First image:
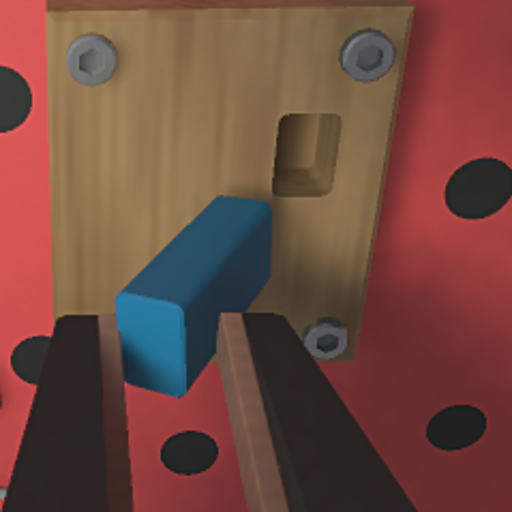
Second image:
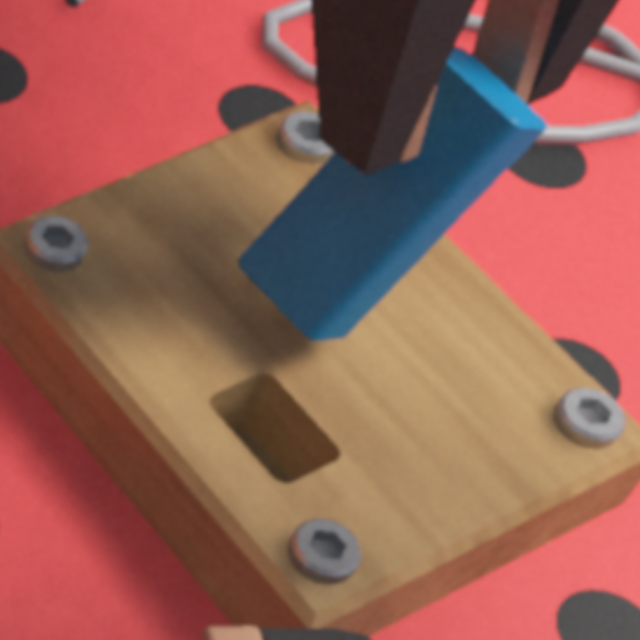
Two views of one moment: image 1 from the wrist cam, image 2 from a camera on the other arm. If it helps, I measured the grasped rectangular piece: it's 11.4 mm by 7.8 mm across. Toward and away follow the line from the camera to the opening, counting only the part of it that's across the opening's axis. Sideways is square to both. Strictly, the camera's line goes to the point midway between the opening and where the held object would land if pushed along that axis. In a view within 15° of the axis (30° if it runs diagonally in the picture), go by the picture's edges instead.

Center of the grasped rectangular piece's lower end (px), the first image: x=242, y=237
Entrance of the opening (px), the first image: x=306, y=156
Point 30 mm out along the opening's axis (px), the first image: x=385, y=279
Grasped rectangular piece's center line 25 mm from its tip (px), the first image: x=160, y=333
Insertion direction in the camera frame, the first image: [0.01, -0.44, 0.90]
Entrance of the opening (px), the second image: x=274, y=427
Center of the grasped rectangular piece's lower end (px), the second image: x=288, y=300
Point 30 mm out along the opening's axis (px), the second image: x=377, y=221
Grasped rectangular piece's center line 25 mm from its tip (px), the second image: x=469, y=107
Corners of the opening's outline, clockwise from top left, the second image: x=203, y=398, x=267, y=369, x=346, y=455, x=281, y=487
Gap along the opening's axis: 4.3 mm
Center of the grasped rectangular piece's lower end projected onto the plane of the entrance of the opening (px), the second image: x=276, y=327
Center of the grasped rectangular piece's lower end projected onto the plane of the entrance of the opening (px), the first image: x=236, y=222

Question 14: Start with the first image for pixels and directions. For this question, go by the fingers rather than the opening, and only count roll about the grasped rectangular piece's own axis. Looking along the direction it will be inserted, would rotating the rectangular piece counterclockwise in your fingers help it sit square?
No

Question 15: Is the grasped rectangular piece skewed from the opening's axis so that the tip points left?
No

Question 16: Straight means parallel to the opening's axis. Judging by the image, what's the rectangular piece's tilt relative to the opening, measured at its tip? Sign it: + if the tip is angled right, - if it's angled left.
26°

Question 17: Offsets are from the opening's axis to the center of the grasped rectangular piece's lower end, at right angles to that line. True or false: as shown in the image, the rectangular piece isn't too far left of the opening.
False

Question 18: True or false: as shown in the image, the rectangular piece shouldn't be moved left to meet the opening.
True

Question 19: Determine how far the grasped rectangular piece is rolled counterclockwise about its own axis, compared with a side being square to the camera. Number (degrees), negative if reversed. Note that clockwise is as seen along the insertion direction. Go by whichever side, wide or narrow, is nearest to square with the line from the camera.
35

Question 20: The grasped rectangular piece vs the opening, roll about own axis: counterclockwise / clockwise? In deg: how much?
Counterclockwise, 5°

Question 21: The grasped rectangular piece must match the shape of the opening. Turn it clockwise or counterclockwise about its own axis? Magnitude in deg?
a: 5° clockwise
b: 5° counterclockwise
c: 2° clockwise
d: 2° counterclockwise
a

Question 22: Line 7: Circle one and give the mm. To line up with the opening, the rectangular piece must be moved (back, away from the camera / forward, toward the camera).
Forward, toward the camera, 4.4 mm

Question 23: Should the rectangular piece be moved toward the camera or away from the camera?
toward the camera

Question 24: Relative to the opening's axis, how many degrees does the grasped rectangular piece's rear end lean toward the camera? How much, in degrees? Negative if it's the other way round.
17

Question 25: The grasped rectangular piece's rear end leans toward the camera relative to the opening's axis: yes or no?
Yes
